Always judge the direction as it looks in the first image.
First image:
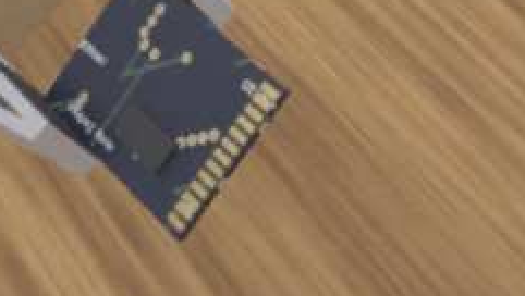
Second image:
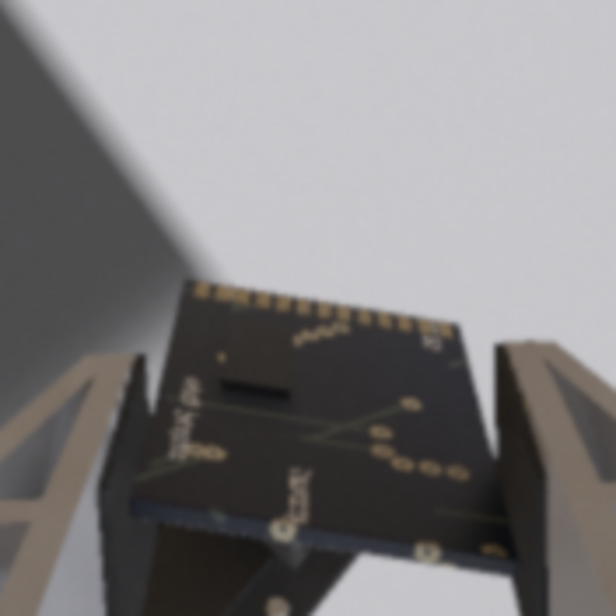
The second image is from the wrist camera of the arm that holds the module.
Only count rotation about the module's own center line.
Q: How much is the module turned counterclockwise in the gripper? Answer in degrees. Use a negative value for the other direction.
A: 12
